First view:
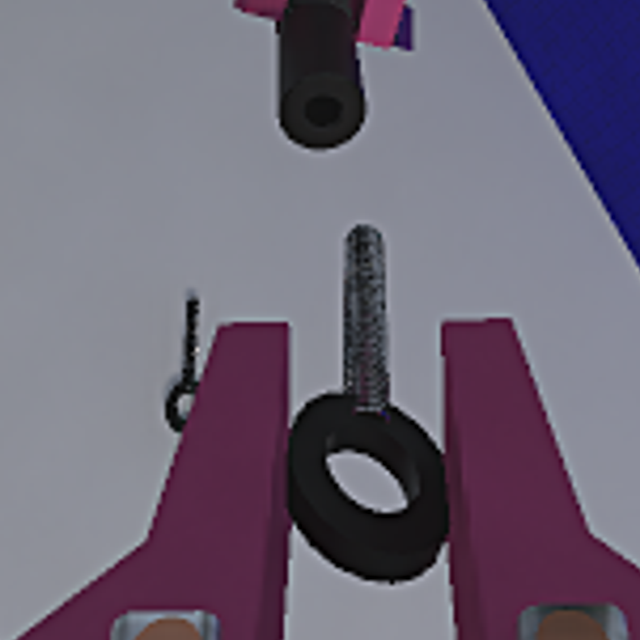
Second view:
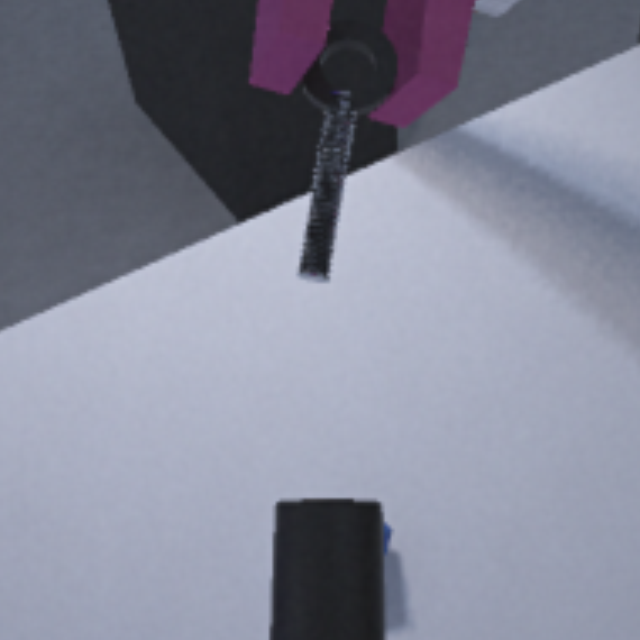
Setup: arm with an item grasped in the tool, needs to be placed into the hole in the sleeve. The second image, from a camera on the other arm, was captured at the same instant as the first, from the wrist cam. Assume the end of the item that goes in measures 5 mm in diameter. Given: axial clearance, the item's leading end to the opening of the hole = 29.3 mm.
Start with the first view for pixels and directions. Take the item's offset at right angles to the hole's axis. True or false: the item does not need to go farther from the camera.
False
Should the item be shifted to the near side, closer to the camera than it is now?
No
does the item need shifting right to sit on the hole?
no
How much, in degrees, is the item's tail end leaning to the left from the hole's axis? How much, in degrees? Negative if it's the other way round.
+4.5
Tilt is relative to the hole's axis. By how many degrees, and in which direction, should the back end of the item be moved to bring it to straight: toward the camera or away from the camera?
11.0°, away from the camera
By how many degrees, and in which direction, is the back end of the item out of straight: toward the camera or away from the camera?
11.0°, toward the camera
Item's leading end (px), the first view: x=364, y=241
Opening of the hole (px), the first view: x=322, y=113
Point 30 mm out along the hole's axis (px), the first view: x=336, y=267
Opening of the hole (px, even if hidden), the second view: x=328, y=502
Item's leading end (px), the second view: x=313, y=278
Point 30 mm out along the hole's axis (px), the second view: x=330, y=283
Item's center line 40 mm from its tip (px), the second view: x=353, y=38
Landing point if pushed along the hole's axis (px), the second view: x=309, y=500
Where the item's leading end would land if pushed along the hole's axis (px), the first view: x=345, y=96
